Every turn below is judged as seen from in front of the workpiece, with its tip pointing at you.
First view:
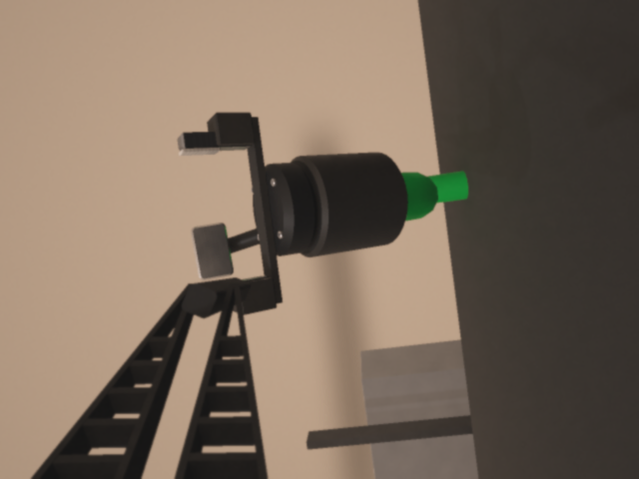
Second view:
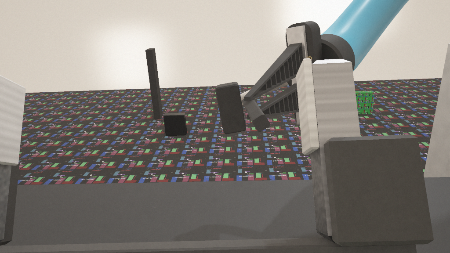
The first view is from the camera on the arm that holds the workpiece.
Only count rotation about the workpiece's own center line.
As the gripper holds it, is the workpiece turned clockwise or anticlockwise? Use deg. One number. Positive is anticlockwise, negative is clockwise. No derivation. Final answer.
24

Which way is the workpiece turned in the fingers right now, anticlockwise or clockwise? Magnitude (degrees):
24° anticlockwise

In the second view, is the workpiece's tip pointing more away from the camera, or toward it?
toward
